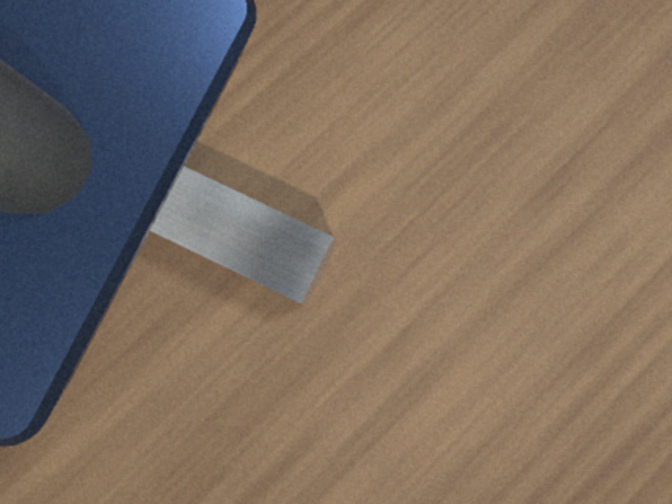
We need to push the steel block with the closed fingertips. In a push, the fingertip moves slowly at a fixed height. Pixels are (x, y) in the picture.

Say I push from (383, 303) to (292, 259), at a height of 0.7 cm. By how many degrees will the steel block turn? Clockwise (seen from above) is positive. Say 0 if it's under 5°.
0
